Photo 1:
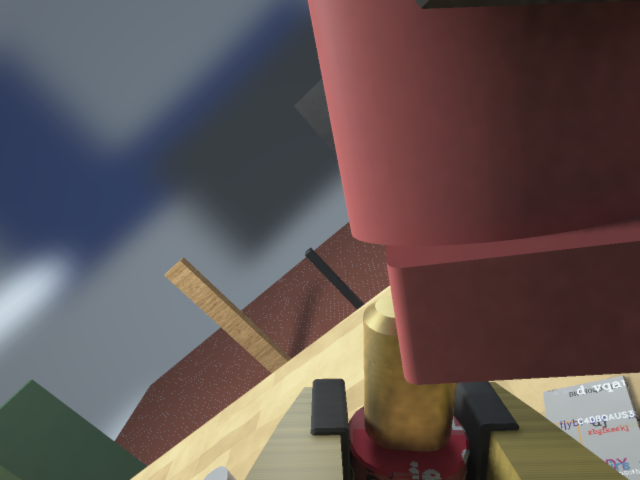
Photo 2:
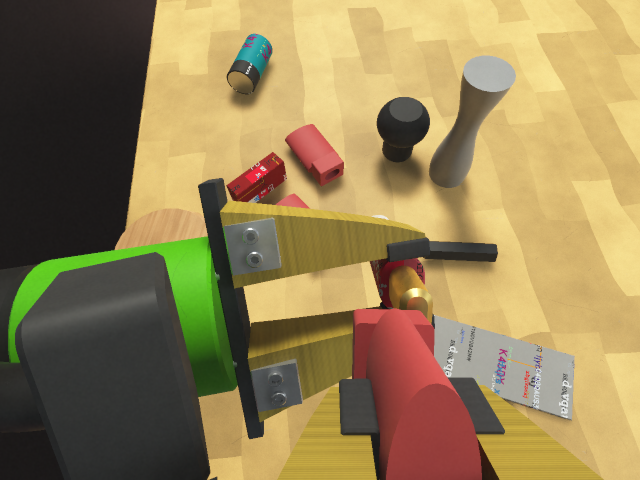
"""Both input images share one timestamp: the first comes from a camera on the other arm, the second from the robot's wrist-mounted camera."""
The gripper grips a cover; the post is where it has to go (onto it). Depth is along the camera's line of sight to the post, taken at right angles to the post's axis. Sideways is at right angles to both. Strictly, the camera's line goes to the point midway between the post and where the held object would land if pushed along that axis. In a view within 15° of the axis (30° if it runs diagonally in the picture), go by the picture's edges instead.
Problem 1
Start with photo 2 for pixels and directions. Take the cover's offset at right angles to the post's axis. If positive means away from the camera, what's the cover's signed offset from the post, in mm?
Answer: +6.8 mm

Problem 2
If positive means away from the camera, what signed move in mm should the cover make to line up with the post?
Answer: -6.8 mm

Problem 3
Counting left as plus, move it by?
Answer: -12.8 mm

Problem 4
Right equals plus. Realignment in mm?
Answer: 12.8 mm

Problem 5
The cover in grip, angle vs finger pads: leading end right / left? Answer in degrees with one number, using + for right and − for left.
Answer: +1

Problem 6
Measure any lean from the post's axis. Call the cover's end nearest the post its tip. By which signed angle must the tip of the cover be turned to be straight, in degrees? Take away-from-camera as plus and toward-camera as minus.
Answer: -8°

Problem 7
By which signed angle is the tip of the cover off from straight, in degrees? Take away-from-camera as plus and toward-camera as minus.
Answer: +8°

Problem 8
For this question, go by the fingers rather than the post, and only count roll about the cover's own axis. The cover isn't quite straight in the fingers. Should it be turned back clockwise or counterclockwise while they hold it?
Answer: It should be turned back counterclockwise, 2 degrees.

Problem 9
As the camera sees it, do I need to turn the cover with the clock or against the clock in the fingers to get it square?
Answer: against

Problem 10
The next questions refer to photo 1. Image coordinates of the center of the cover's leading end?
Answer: (501, 322)

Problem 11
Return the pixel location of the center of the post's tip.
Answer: (412, 306)

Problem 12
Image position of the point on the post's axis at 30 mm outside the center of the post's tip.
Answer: (422, 118)

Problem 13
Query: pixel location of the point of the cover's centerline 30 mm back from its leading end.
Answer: (495, 91)

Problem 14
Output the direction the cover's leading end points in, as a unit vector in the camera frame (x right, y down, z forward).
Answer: [0.20, 0.90, 0.39]

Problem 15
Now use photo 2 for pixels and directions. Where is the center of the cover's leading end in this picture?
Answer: (386, 351)

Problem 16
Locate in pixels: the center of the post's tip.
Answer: (416, 314)

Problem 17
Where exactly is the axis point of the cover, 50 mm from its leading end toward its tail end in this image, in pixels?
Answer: (417, 446)

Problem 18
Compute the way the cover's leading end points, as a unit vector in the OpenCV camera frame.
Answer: [0.05, -0.07, 1.00]

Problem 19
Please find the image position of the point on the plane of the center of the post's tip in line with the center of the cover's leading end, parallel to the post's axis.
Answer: (385, 345)

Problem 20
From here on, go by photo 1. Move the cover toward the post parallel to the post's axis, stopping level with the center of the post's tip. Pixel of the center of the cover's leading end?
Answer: (497, 347)
